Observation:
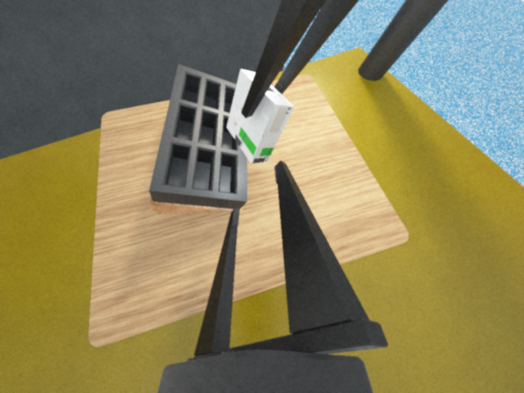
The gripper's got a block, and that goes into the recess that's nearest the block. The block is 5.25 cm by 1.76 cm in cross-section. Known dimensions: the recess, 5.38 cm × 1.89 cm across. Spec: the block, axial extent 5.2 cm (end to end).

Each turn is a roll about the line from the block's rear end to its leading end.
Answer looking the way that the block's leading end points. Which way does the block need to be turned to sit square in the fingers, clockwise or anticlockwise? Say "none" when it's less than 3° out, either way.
Anticlockwise
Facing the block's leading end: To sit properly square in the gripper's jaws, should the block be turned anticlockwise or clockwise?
Clockwise
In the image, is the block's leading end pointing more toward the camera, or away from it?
Away
